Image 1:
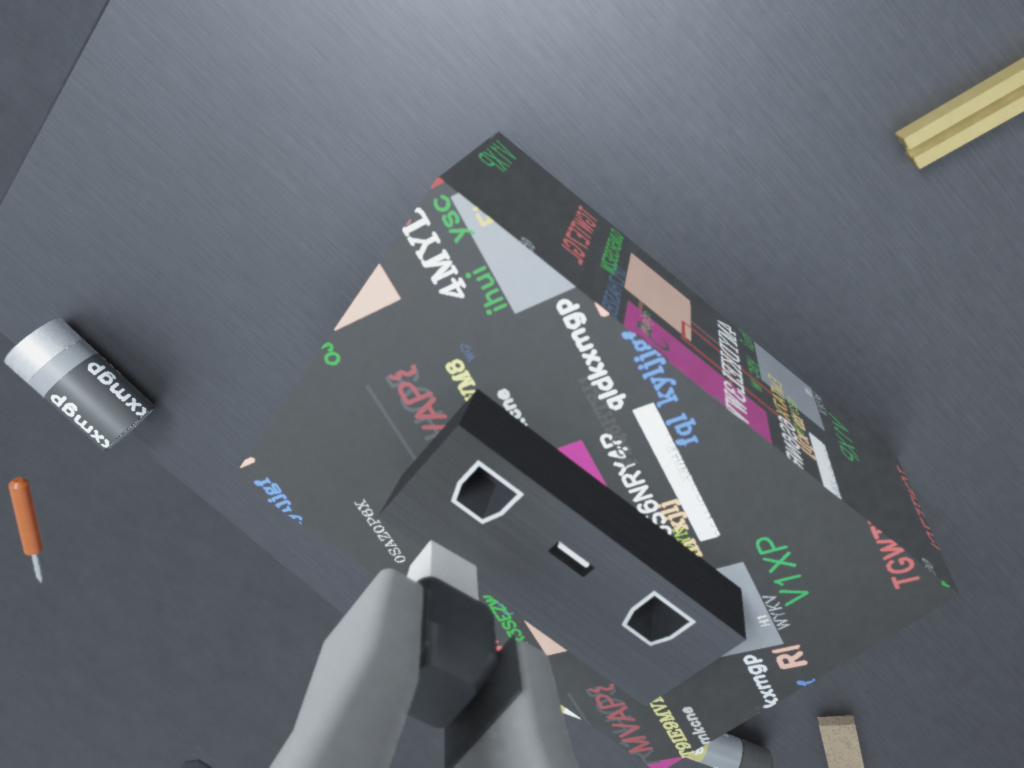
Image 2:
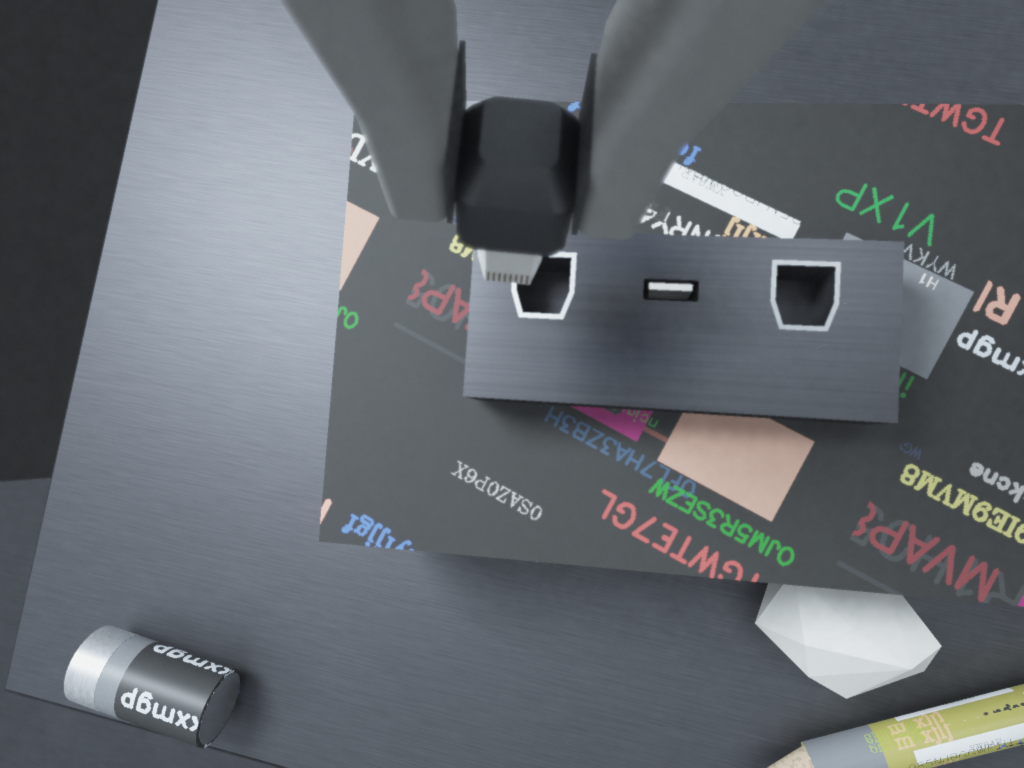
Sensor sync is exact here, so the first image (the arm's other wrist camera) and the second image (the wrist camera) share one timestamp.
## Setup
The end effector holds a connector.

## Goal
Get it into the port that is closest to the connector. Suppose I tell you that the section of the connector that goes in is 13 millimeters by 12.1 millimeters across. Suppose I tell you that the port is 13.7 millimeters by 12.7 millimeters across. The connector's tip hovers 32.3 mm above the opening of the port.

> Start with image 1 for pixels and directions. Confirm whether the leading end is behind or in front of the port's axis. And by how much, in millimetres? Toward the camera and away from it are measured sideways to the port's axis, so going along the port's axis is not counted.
0.6 mm in front

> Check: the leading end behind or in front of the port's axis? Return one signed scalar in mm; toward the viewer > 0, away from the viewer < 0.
+0.6

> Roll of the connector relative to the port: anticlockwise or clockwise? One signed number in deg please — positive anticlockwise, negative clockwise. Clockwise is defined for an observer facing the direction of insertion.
0.0

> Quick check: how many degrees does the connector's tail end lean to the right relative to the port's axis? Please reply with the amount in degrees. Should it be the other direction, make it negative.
+13.1

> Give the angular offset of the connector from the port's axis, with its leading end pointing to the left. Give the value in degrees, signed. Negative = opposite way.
+13.1

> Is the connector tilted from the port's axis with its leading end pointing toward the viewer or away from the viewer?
Away

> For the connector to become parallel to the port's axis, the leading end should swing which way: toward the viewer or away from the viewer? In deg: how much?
11.8° toward
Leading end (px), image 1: (436, 573)
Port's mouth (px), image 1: (483, 495)
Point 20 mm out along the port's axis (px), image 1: (464, 545)
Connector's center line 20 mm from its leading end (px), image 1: (435, 634)
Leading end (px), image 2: (509, 252)
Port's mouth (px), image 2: (543, 284)
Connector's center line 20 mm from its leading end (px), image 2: (515, 194)
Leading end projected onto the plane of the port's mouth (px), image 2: (528, 286)
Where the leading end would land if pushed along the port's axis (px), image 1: (472, 488)
